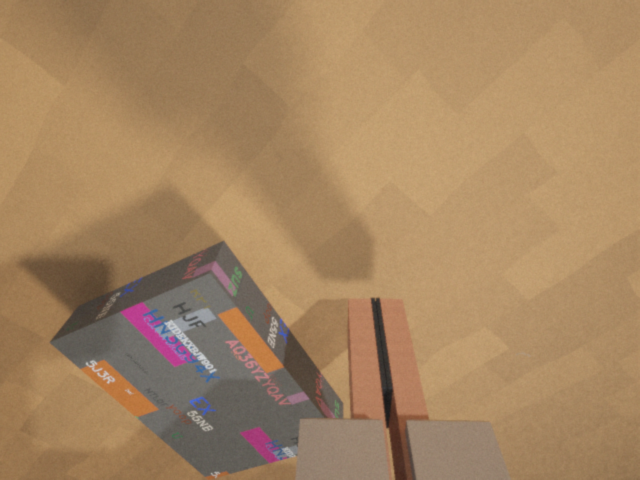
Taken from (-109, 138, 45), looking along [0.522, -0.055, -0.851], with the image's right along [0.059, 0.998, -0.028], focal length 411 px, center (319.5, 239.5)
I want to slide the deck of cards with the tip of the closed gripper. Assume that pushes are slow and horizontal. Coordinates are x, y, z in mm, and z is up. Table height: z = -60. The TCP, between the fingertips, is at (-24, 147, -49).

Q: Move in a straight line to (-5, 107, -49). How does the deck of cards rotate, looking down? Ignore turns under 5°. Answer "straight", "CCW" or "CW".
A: straight

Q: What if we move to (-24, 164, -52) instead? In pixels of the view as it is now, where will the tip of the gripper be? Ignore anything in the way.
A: (427, 308)

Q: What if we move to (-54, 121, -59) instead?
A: (281, 216)

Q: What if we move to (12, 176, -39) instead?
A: (466, 418)
